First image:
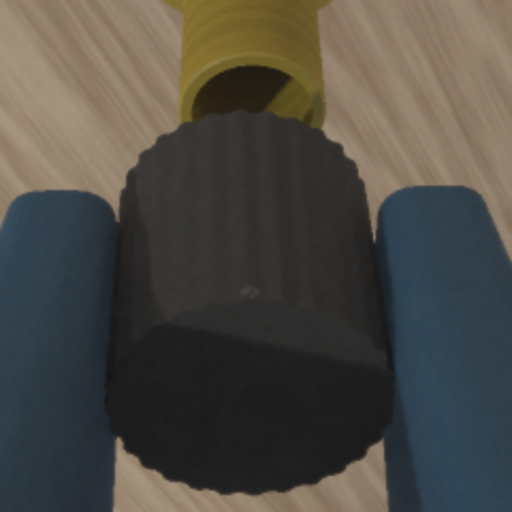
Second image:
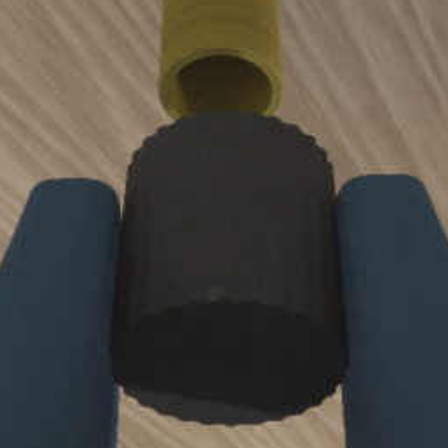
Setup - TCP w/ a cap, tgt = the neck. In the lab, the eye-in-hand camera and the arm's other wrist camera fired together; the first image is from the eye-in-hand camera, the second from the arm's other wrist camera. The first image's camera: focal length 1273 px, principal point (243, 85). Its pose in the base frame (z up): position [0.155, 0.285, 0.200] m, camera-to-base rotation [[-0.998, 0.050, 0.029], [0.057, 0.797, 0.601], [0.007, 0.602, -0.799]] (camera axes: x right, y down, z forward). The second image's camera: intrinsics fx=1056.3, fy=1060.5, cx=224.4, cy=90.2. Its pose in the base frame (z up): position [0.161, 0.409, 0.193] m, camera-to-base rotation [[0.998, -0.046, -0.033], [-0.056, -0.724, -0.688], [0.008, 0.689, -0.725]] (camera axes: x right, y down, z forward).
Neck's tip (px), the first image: (252, 114)
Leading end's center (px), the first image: (243, 209)
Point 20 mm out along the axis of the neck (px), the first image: (256, 312)
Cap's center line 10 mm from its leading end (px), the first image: (247, 315)
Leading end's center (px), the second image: (230, 181)
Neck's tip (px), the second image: (220, 93)
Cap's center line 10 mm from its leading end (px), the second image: (229, 284)
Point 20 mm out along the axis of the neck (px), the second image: (222, 278)
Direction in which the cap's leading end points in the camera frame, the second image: [0.01, -0.71, 0.71]
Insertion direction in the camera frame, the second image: [-0.01, -0.69, 0.73]
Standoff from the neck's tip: 10.4 mm
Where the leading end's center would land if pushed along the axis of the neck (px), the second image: (229, 93)
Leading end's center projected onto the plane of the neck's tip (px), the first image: (242, 114)
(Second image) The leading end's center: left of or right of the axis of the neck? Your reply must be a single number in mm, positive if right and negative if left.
0.7
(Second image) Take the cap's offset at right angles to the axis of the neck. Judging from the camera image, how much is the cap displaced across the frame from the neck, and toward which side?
0.7 mm toward the right
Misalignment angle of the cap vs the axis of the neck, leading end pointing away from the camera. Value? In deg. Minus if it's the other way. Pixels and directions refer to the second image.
-1
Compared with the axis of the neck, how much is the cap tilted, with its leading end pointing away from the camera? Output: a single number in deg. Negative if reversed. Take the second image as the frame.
-1
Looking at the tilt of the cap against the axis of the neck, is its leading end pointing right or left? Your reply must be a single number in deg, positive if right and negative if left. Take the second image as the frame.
1
